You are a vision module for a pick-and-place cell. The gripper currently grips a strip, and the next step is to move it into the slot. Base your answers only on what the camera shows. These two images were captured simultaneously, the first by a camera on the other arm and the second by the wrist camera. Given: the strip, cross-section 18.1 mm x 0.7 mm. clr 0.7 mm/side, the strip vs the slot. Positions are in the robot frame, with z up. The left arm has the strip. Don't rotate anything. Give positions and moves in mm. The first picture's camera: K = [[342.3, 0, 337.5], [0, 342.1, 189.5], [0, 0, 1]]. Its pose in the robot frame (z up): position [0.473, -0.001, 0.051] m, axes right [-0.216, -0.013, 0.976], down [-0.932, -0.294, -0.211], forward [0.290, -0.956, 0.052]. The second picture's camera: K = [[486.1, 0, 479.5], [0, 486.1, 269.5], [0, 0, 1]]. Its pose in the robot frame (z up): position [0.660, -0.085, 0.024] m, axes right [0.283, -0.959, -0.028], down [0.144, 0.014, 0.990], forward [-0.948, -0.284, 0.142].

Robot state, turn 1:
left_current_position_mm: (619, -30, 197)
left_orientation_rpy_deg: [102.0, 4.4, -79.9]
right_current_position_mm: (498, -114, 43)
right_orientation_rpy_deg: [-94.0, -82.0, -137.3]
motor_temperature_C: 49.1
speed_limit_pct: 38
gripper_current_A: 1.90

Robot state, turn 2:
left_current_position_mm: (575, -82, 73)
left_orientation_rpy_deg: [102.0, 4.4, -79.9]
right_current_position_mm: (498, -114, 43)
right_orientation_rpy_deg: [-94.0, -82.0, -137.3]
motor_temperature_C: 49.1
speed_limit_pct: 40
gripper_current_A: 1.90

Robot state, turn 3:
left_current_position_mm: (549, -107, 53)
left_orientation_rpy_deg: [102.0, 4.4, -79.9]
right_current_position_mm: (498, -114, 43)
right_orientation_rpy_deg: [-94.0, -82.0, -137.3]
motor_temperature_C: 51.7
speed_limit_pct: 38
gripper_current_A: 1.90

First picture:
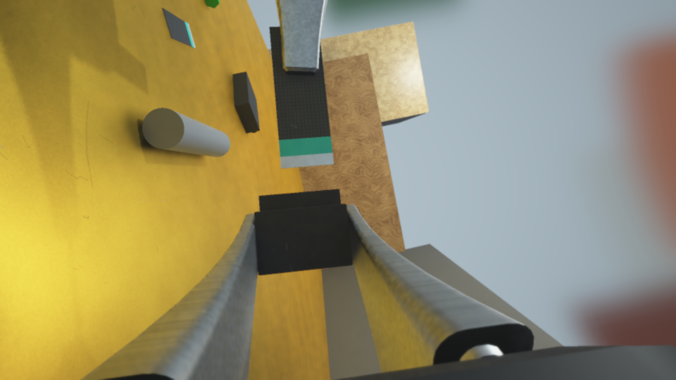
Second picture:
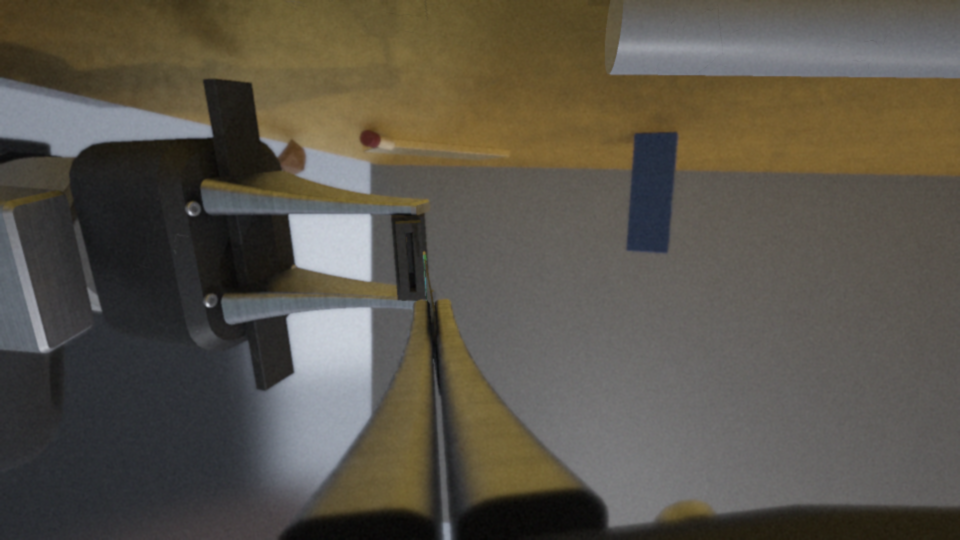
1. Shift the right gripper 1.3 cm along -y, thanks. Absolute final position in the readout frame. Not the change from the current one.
(498, -127, 43)

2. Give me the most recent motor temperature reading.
51.7 C
